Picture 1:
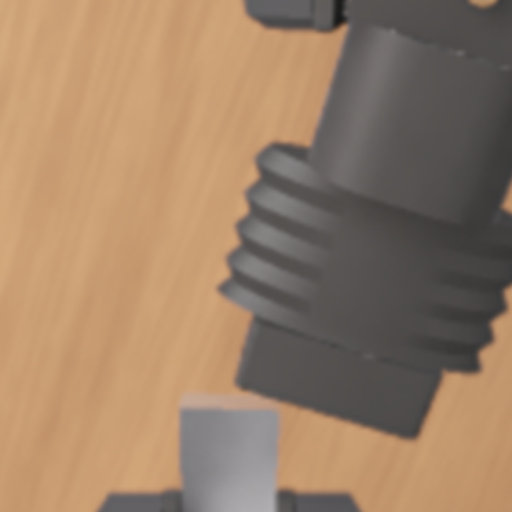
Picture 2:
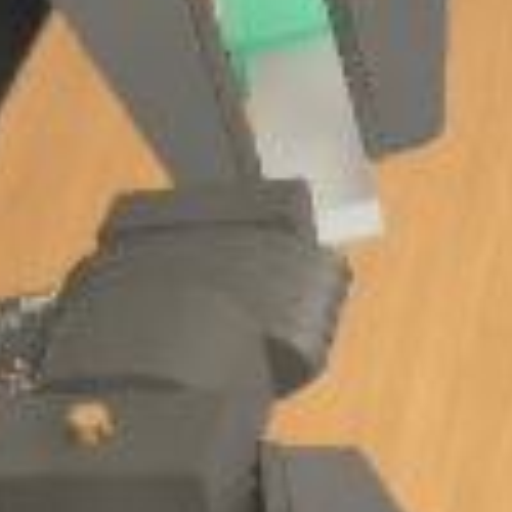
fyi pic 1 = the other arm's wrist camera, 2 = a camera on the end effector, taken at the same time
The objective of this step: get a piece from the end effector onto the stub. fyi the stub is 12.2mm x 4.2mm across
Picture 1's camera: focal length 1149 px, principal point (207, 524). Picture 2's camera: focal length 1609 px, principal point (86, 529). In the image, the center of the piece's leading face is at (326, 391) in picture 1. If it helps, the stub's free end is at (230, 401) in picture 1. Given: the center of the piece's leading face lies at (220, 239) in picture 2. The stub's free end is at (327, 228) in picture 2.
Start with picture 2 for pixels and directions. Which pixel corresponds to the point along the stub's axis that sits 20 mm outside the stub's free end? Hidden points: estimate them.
(346, 320)
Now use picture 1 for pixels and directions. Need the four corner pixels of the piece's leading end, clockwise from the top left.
(243, 343), (413, 395), (417, 444), (231, 388)
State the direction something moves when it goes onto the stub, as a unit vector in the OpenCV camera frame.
[0.00, 0.86, 0.51]
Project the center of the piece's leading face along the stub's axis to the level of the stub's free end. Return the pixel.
(325, 416)
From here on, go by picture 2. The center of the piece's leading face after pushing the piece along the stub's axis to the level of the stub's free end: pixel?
(219, 225)
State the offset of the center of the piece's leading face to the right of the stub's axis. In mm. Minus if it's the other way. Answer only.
-11.9
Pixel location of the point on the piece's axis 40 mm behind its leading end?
(130, 462)
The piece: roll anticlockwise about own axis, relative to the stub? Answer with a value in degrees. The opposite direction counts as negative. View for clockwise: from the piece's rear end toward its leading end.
-2
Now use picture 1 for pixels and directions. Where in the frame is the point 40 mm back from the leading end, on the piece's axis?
(451, 43)
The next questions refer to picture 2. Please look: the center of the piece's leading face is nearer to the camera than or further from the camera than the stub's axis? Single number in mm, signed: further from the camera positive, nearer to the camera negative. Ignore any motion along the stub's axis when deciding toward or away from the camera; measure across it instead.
-2.8
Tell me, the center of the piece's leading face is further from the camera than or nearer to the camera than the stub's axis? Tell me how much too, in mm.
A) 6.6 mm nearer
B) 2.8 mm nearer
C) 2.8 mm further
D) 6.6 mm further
B
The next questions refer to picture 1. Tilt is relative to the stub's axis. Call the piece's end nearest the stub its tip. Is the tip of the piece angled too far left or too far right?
Too far left
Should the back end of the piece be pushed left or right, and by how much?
Left, 15°
